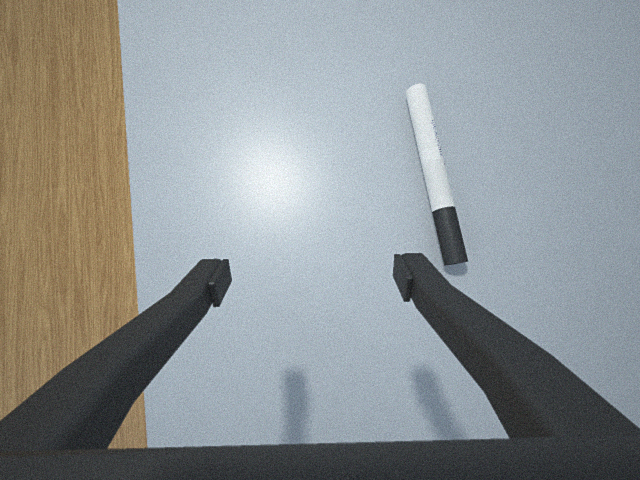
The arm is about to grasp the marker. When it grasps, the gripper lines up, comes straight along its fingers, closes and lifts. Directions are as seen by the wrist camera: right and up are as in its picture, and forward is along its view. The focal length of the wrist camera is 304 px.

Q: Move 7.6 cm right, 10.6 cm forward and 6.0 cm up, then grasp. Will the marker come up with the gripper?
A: Yes.

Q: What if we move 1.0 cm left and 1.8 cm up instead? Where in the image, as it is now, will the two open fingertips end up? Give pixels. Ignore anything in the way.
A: (206, 222) and (368, 217)
